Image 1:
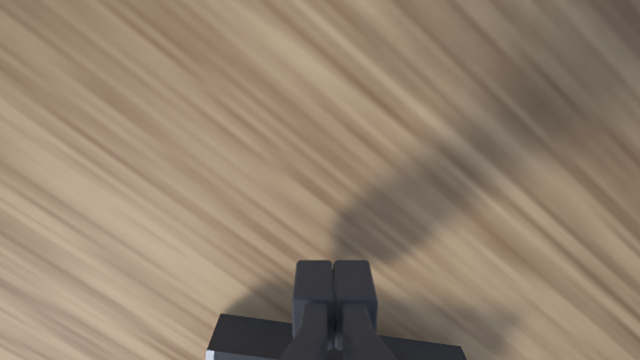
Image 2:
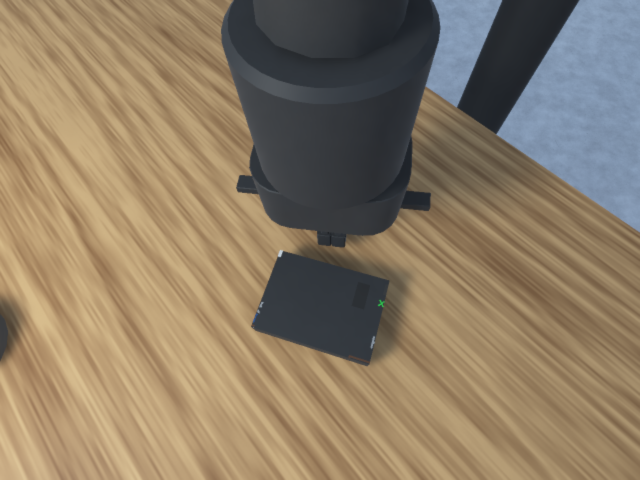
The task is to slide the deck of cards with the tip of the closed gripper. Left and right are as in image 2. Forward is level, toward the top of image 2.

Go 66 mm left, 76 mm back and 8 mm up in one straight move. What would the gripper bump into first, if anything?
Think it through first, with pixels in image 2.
Path of the gripper's tip: (332, 237) to (236, 336)
Height above the table: 10 mm to 17 mm
After 16 mm, a finger hits the deck of cards at (303, 256).
Answer: The deck of cards
